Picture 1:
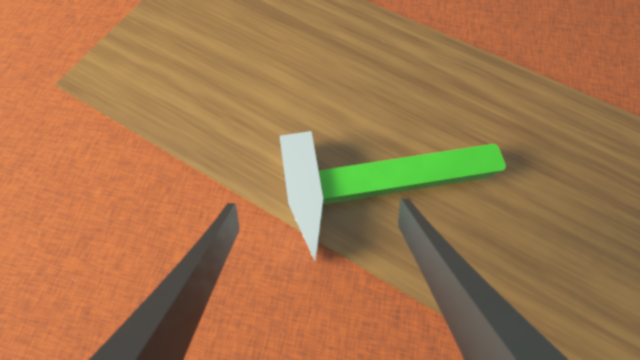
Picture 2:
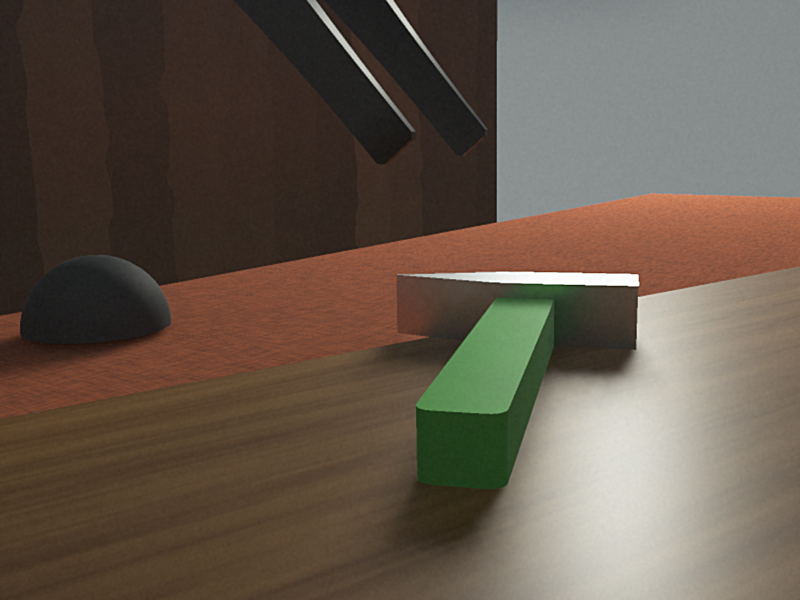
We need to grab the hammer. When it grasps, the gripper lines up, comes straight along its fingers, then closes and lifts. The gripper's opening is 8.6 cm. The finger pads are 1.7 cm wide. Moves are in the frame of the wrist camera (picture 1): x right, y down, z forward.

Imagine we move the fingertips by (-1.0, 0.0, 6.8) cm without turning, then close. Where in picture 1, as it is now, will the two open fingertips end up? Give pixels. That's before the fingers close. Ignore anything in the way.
(250, 205) and (362, 202)

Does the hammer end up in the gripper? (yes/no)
yes

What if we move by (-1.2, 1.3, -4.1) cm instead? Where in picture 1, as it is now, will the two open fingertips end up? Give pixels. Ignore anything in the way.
(176, 261) and (396, 255)

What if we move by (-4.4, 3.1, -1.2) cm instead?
(142, 282) and (317, 277)

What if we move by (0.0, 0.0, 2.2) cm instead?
(248, 211) and (388, 207)

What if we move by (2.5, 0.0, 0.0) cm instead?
(285, 216) and (446, 211)

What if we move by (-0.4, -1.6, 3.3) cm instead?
(246, 185) and (378, 182)

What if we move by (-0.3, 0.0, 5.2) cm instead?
(254, 206) and (374, 203)

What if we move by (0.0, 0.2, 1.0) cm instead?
(242, 217) and (394, 213)

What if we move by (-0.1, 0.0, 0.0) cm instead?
(235, 216) and (396, 211)
